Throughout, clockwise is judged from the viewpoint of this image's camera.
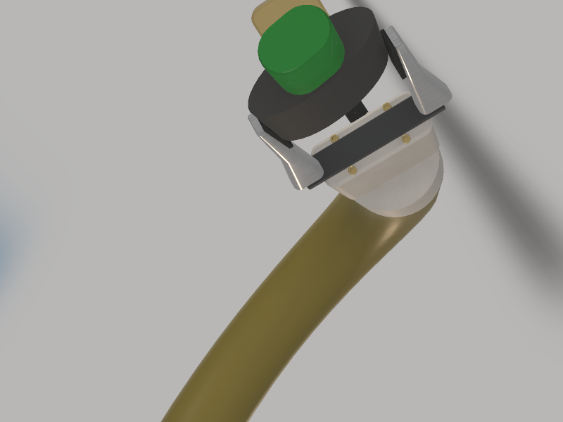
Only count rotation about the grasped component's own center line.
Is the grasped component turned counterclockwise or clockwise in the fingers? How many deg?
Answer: 8° counterclockwise
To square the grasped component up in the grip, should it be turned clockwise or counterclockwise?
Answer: clockwise
